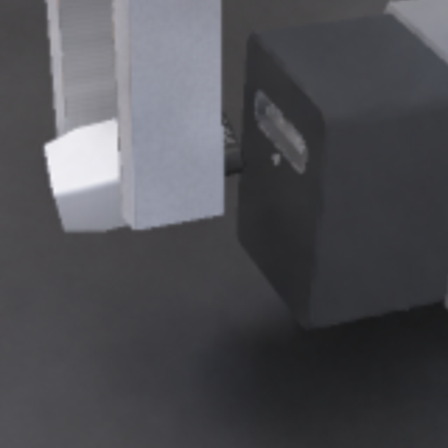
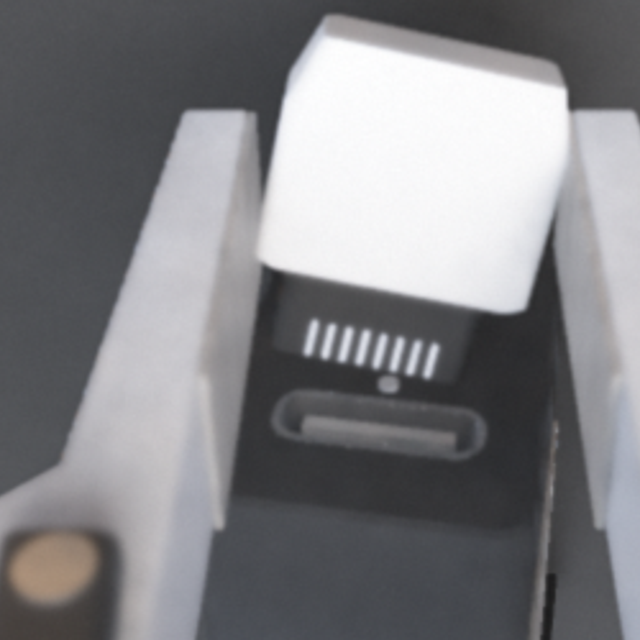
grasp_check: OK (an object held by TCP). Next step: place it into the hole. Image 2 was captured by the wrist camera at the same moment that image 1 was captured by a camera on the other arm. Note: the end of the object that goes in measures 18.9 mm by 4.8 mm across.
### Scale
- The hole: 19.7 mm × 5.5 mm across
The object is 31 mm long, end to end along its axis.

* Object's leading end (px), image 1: (234, 140)
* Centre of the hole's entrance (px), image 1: (280, 131)
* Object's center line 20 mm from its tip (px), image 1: (119, 170)
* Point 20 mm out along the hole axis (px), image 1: (170, 149)
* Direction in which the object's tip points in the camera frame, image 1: [0.96, -0.26, 0.06]
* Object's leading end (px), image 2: (366, 356)
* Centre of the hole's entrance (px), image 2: (378, 423)
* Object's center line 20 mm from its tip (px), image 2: (414, 166)
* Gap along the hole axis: 8.8 mm
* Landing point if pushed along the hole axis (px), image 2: (367, 424)
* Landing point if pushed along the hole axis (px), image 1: (282, 132)
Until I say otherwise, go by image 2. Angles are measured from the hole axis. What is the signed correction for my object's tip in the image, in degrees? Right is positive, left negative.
14°
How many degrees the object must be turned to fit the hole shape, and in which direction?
10° clockwise
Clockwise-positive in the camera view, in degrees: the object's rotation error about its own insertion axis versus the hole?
-10°
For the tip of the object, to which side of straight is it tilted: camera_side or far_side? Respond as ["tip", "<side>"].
["tip", "camera_side"]
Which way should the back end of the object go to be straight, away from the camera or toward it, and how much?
Toward the camera, 11 degrees.
